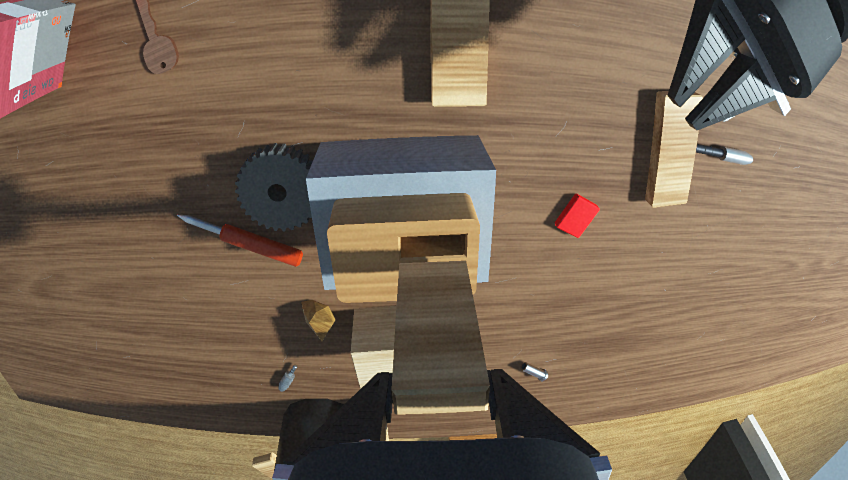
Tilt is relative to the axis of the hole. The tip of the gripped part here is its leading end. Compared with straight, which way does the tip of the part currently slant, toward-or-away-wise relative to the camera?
Away from the camera
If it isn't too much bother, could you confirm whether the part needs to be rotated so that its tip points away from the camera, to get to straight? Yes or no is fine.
No
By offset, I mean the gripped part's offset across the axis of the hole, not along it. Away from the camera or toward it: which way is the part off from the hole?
away
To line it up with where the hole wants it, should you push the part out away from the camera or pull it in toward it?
Pull in
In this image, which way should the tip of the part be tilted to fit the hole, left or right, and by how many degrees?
Left, 2 degrees
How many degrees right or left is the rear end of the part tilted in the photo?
2° left.
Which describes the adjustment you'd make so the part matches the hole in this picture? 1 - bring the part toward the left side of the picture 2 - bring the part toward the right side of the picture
2
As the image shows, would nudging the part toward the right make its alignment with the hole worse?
No
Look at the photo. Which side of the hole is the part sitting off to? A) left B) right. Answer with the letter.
A
